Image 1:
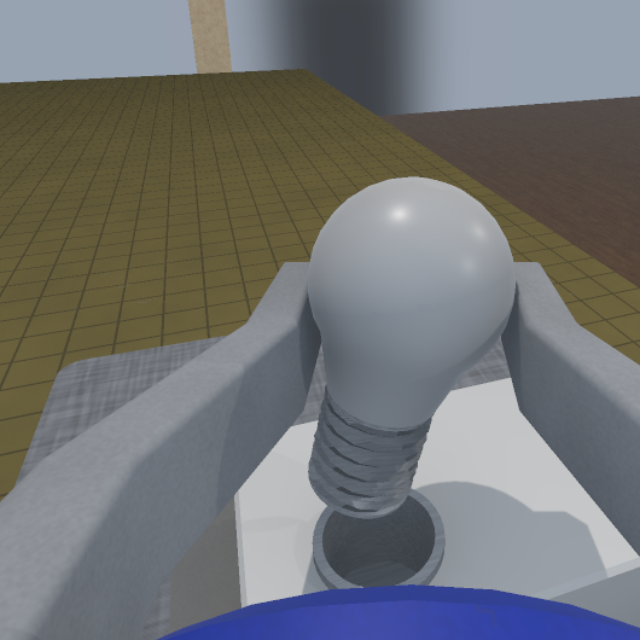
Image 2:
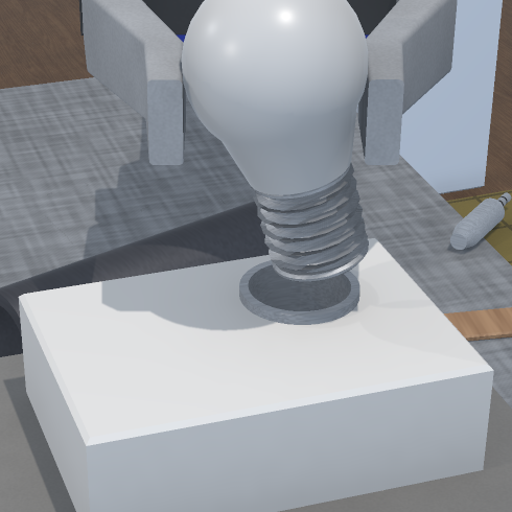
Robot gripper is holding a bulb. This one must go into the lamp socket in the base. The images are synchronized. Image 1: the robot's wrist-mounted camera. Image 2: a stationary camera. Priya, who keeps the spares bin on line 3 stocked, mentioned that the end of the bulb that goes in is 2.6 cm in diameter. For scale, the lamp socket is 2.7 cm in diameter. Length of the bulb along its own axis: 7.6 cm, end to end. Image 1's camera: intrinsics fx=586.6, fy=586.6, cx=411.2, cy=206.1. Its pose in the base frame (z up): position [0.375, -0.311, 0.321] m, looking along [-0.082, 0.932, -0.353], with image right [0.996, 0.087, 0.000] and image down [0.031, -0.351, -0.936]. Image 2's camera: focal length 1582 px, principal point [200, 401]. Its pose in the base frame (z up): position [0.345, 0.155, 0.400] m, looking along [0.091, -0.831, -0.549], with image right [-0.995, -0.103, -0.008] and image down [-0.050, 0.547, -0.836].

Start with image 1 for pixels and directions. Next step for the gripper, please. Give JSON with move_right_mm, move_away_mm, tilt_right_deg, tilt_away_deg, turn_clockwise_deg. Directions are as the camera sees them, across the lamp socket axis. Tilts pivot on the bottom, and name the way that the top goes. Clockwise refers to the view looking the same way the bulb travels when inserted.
{"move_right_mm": 4.3, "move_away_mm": -6.2, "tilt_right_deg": -14, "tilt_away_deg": -1, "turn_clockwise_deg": 0}
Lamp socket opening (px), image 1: [378, 534]
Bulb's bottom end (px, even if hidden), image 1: [359, 477]
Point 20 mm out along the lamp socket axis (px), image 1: [377, 469]
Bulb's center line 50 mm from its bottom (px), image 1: [407, 296]
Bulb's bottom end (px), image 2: [320, 256]
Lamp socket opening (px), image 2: [299, 285]
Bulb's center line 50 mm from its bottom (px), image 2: [278, 79]
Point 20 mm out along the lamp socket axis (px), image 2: [301, 216]
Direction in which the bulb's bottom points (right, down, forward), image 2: [0.24, 0.79, 0.57]
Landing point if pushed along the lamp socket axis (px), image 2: [319, 296]
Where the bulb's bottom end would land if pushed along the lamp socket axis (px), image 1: [360, 514]
